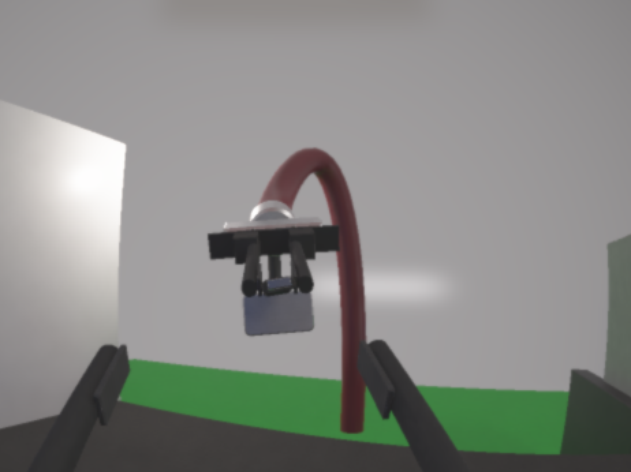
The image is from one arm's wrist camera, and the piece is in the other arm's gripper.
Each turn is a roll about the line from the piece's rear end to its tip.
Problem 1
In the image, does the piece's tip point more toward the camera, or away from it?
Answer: toward
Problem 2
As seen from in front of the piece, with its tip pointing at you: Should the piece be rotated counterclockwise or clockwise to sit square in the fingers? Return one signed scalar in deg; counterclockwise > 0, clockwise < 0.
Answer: -6
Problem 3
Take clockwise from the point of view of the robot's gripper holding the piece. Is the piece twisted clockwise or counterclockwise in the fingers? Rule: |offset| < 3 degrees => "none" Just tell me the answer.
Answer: clockwise
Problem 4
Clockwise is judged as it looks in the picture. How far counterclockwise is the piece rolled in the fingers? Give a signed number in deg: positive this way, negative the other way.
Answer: 6
